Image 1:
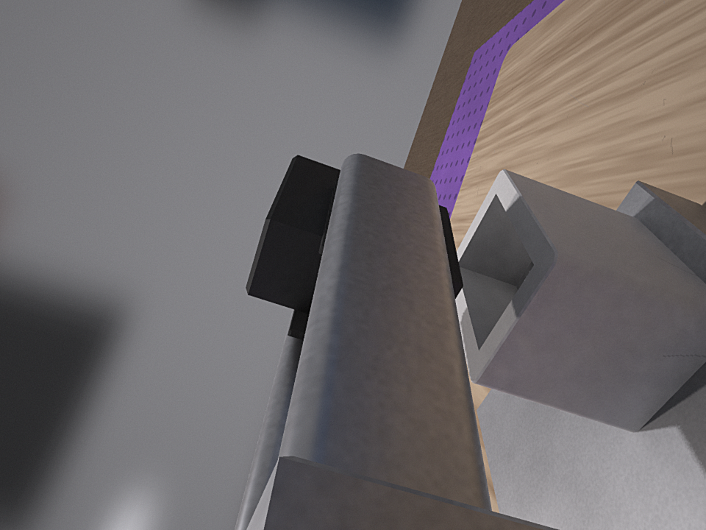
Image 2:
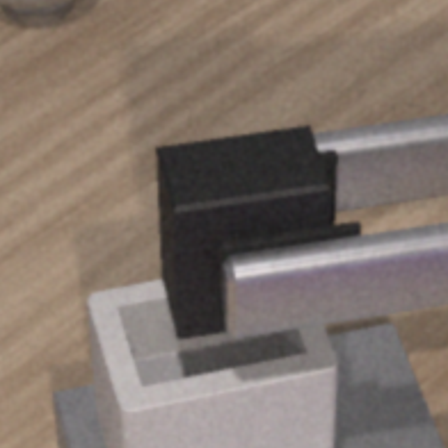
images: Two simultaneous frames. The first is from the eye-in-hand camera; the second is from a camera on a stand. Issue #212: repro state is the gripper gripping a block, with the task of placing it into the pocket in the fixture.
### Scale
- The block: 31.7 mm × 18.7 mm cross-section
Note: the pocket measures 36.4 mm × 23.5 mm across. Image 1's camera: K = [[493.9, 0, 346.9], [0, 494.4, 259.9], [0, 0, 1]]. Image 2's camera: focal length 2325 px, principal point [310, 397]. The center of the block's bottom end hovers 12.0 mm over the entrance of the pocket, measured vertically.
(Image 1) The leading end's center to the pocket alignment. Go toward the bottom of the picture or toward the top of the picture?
up

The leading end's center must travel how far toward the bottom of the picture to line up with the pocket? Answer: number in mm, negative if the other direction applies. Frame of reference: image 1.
-5.8

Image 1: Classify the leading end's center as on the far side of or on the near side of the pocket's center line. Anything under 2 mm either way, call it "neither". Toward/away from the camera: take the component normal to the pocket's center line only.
near side

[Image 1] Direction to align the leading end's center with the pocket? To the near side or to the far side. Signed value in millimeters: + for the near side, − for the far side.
-4.1

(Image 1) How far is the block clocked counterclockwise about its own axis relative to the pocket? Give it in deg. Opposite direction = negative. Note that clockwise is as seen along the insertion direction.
-3

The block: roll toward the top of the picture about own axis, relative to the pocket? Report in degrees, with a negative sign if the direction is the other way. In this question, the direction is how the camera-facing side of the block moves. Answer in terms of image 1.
-3
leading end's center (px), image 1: [438, 274]
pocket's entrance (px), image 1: [488, 265]
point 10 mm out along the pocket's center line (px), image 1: [449, 252]
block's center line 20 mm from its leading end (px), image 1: [356, 247]
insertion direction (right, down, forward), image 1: [0.94, 0.31, 0.12]
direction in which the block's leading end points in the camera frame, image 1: [0.94, 0.31, 0.12]
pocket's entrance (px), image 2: [211, 329]
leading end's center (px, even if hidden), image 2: [243, 298]
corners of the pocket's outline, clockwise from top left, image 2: [116, 307], [278, 275], [307, 353], [141, 387]
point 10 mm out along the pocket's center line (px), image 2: [210, 299]
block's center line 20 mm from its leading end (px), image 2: [243, 234]
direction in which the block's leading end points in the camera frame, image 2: [-0.02, 0.63, 0.77]
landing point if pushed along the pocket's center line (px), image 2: [243, 335]
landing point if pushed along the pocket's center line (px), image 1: [486, 290]
